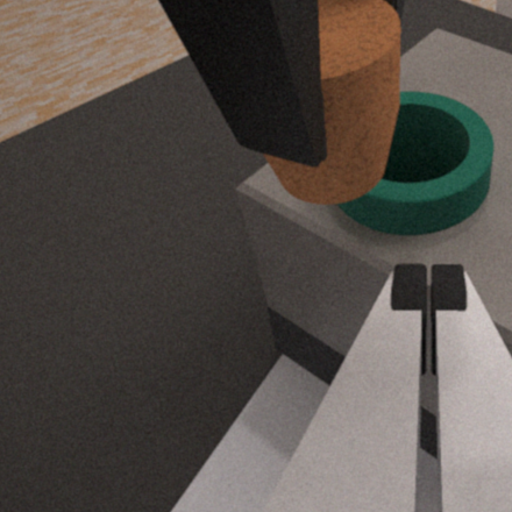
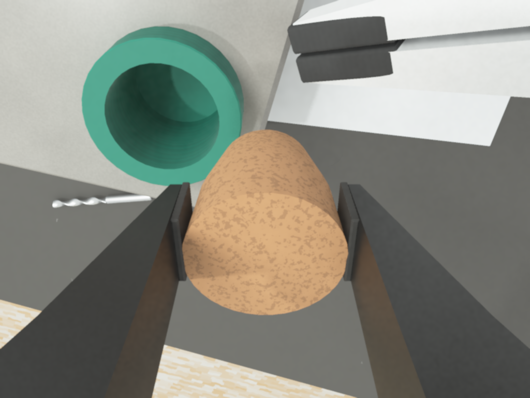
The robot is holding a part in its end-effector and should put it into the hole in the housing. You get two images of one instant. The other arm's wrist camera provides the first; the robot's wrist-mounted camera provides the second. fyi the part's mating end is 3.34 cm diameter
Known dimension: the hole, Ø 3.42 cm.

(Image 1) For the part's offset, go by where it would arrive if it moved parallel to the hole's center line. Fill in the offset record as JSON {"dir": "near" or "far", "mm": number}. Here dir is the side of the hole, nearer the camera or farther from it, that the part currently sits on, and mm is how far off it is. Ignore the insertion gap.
{"dir": "near", "mm": 25.0}

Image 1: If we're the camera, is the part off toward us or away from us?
toward us

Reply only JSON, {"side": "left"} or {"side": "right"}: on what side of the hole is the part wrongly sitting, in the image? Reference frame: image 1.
{"side": "left"}

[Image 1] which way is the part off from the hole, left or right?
left
